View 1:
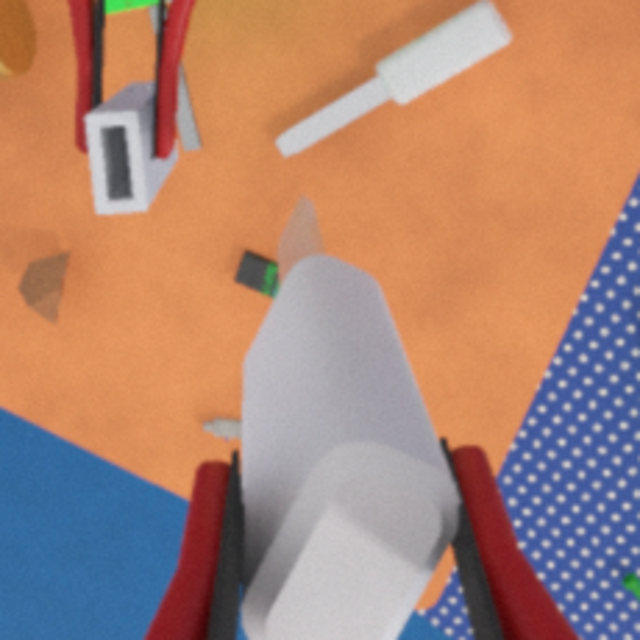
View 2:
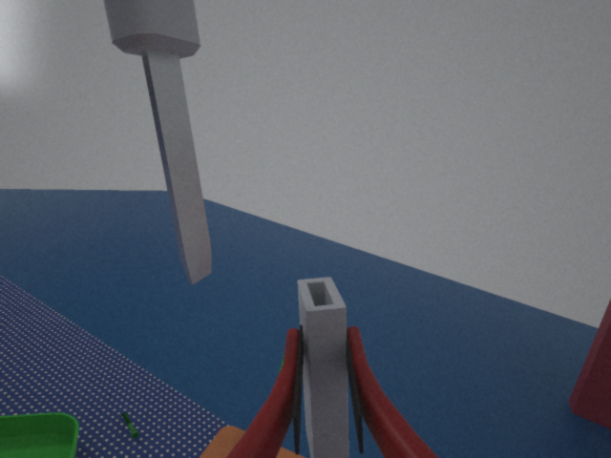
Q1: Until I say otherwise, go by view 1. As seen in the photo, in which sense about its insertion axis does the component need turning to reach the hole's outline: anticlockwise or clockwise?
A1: anticlockwise
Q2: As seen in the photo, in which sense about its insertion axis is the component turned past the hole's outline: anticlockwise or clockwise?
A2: clockwise
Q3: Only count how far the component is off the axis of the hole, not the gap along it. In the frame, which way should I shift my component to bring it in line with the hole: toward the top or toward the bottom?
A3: top
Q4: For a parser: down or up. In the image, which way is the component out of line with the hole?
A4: down
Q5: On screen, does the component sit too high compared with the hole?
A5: No
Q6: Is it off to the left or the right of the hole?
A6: right
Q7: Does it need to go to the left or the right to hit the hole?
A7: left
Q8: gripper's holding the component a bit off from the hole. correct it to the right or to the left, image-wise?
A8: to the left
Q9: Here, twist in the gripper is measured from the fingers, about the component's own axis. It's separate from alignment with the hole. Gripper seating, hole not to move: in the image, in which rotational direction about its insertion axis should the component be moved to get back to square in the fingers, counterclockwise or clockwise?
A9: Counterclockwise
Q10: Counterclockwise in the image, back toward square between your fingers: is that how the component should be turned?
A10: Yes
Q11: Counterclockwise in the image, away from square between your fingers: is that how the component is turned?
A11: No
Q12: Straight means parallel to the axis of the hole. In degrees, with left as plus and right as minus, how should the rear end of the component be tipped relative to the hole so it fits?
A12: +3°
